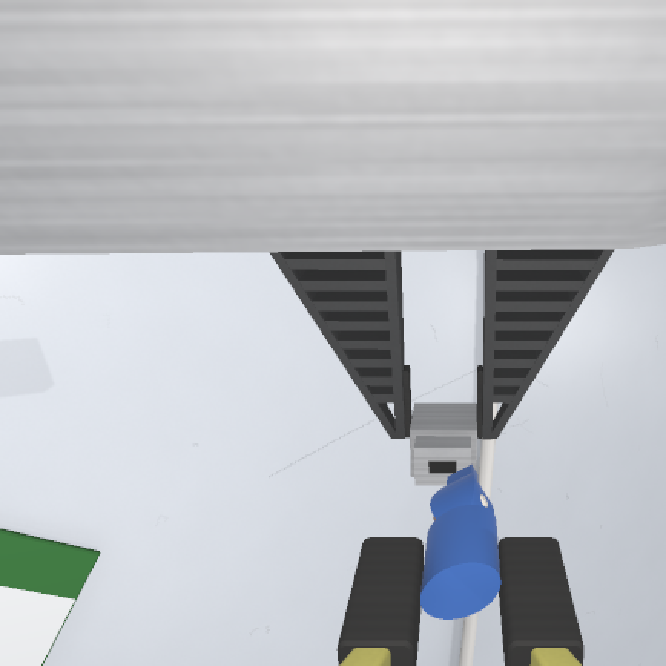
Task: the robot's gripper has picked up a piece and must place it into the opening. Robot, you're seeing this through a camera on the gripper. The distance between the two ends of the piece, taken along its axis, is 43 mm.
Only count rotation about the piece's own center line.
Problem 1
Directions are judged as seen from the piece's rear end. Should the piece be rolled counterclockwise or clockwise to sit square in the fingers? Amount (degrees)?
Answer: 29.9 deg clockwise

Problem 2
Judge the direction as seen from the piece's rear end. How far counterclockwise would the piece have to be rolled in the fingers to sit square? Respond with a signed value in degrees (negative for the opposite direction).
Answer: -29.9
